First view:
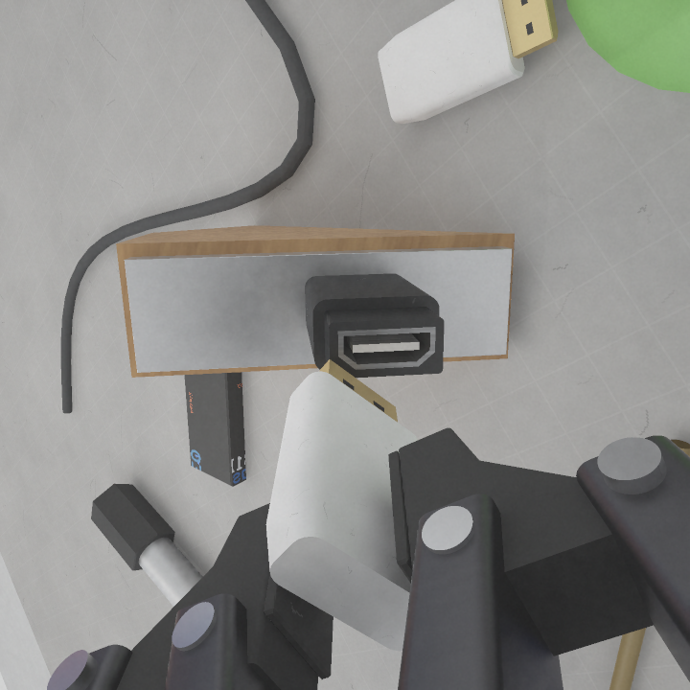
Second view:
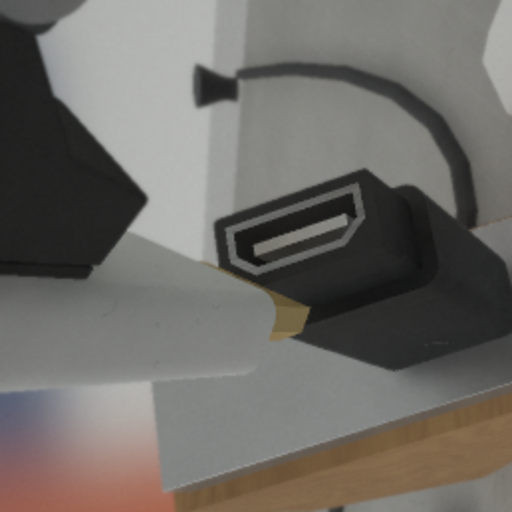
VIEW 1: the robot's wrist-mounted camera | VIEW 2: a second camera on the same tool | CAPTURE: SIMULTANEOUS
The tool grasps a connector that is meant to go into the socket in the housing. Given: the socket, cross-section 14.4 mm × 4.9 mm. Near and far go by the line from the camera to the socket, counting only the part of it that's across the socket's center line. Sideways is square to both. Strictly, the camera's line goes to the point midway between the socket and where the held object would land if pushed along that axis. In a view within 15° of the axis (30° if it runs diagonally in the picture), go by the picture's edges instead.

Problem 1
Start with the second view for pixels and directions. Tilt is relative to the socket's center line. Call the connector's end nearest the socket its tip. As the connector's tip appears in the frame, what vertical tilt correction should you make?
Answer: Tip tilted down
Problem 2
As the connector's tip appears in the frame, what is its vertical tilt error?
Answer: Tip tilted up
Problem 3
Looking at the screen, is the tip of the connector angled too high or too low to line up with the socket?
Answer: Too high
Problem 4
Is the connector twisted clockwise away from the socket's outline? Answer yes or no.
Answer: Yes
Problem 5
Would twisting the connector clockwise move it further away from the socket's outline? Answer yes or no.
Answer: Yes
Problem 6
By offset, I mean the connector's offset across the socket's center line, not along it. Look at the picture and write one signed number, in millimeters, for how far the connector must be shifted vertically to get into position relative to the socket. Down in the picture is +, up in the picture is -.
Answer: -9 mm
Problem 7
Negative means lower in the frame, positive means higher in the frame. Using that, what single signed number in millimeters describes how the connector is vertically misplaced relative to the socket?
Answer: -9 mm
